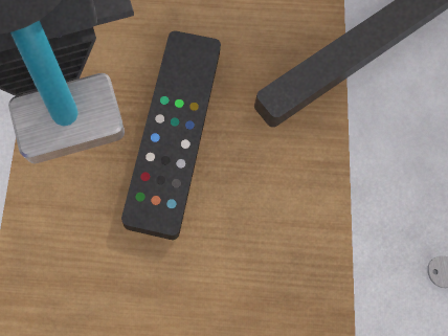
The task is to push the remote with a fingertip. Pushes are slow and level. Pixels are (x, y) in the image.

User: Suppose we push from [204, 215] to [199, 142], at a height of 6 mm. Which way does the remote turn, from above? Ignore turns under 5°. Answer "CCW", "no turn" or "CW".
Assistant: no turn
